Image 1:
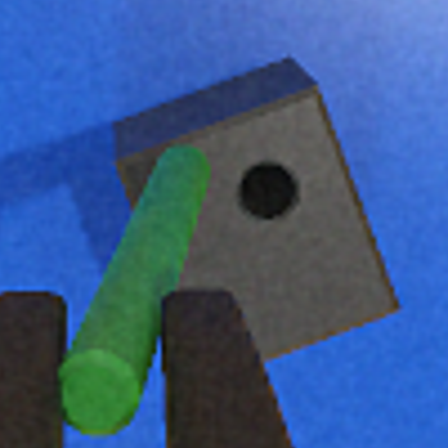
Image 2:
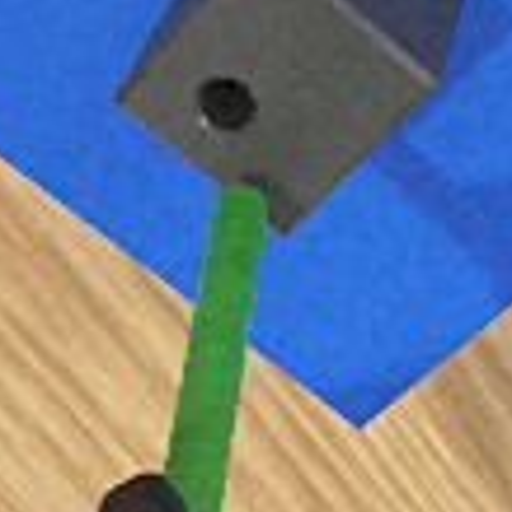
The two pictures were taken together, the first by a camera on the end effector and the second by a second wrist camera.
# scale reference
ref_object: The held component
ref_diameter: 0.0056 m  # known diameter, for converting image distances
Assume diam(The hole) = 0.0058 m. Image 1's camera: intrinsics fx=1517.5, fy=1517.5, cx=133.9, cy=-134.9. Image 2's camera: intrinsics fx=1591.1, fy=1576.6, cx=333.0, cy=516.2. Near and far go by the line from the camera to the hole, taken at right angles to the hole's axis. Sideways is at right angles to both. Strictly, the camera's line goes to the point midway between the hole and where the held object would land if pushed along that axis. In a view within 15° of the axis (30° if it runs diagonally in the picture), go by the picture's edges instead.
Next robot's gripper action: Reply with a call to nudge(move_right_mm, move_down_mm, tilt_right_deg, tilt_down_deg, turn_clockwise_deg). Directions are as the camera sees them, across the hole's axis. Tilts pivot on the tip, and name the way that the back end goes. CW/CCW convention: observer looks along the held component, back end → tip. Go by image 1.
nudge(9.0, 2.9, 8, -3, 0)
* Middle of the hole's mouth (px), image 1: [268, 191]
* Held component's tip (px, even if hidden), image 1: [183, 170]
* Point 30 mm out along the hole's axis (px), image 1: [304, 265]
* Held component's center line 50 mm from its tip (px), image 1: [118, 338]
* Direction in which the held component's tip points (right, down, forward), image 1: [0.12, -0.04, 0.99]
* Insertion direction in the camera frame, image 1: [-0.02, 0.01, 1.00]
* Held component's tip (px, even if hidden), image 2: [242, 202]
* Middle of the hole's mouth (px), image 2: [225, 106]
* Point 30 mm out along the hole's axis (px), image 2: [148, 270]
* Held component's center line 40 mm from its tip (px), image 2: [193, 483]
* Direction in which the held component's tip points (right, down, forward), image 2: [0.07, -0.75, 0.66]
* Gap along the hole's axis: 2.9 mm
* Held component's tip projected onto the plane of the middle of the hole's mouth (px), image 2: [248, 187]
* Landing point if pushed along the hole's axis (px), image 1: [182, 164]
